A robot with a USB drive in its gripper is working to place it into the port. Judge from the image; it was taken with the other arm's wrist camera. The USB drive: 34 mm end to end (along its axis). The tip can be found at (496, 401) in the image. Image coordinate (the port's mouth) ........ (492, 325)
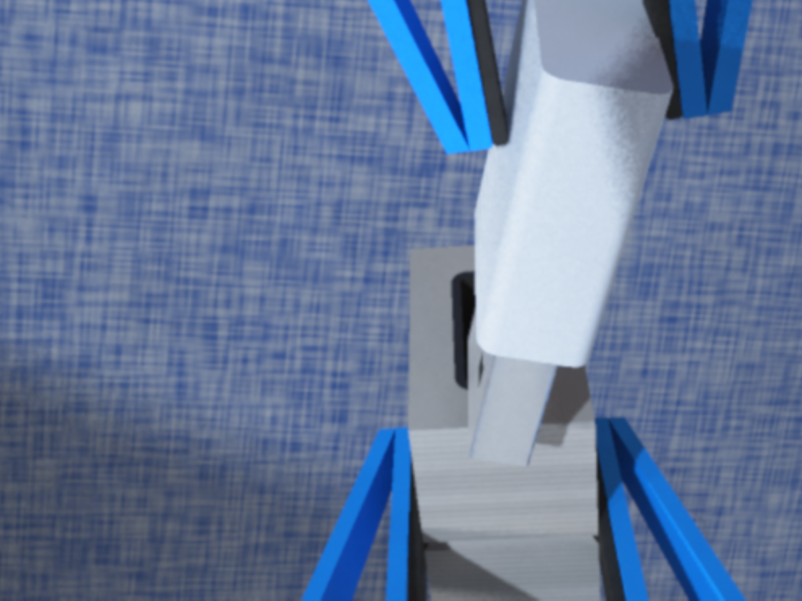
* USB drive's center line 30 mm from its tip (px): (581, 75)
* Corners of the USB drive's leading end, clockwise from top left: (467, 340), (521, 349), (528, 469), (467, 460)
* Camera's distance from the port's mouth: 10.0 cm
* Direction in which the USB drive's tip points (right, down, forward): [-0.13, 0.87, 0.48]
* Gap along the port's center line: 1.2 mm
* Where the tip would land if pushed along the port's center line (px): (497, 412)
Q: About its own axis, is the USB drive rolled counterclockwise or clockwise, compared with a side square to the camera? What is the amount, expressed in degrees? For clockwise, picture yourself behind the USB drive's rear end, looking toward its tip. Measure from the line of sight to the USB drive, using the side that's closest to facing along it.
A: Counterclockwise, 12°
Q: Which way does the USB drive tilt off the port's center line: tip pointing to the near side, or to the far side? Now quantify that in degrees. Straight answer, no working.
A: Far side, 1°
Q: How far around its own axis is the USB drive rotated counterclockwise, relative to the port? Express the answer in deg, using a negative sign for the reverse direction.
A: -2
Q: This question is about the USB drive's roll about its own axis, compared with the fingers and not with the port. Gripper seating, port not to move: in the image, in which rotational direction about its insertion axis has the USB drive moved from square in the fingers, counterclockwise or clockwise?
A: Clockwise
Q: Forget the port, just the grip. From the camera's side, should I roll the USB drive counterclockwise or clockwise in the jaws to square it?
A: counterclockwise
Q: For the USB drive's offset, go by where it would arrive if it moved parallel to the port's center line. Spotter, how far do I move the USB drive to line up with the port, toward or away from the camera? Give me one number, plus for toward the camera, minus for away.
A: -9.6 mm
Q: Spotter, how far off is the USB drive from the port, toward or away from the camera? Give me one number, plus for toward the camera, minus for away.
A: +9.6 mm
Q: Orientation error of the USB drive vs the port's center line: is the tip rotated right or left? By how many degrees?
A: Left, 14°
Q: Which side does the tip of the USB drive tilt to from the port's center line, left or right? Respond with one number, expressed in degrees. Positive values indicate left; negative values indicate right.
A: 14
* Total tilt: 14°
